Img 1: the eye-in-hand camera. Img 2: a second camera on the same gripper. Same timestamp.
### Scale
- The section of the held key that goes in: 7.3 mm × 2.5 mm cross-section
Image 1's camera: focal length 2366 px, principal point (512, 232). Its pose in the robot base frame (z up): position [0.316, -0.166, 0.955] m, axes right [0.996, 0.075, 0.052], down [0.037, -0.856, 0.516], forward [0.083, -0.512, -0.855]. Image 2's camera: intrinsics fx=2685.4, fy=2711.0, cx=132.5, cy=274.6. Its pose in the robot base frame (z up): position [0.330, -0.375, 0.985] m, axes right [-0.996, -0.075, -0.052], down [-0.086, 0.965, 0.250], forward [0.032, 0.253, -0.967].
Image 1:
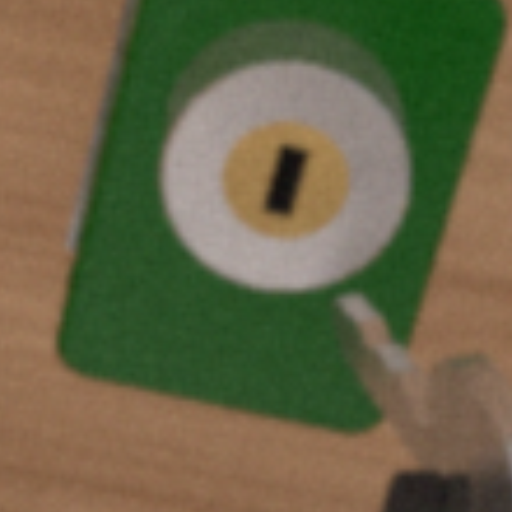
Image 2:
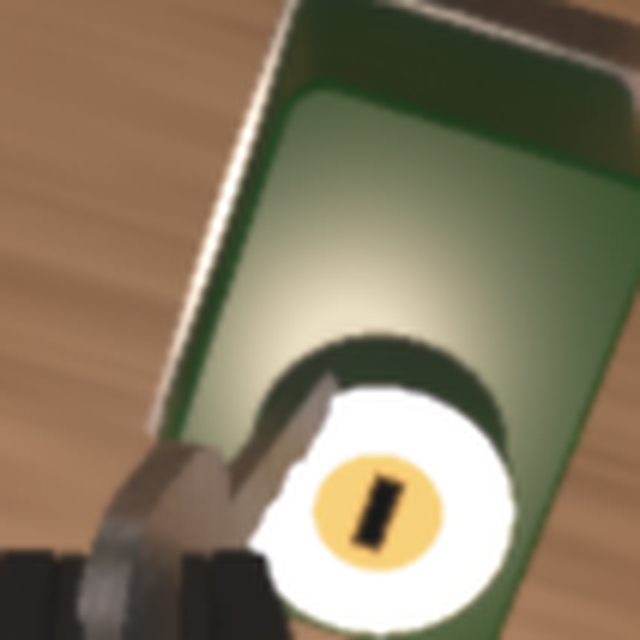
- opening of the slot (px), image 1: (285, 180)
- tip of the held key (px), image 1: (343, 306)
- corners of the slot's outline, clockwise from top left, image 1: (280, 142), (310, 150), (290, 218), (261, 211)
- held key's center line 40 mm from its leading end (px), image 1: (469, 483)
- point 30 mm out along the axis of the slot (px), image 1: (286, 306)
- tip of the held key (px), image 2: (323, 393)
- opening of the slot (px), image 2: (377, 513)
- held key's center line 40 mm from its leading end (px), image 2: (180, 588)
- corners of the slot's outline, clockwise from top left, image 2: (375, 472), (407, 482), (380, 553), (349, 543)
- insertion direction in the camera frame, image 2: [0.09, -0.36, 0.93]
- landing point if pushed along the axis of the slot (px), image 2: (324, 381)
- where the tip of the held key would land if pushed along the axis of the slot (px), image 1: (342, 295)

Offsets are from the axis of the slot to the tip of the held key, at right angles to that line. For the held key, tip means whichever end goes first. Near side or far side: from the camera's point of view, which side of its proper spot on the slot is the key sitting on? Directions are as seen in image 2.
Near side

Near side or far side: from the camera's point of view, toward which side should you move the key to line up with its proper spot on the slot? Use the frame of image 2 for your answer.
Far side

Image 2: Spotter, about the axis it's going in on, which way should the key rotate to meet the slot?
Clockwise

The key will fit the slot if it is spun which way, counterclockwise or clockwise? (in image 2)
clockwise
